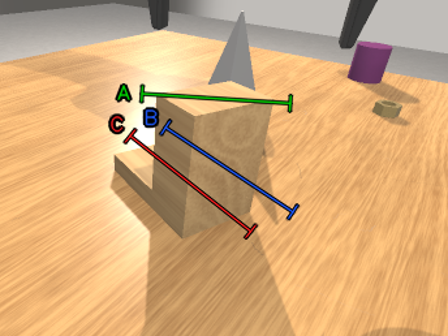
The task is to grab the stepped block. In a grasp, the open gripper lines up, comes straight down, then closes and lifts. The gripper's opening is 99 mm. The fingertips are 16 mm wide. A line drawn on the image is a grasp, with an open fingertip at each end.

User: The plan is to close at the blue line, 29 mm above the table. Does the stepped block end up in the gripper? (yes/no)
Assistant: yes
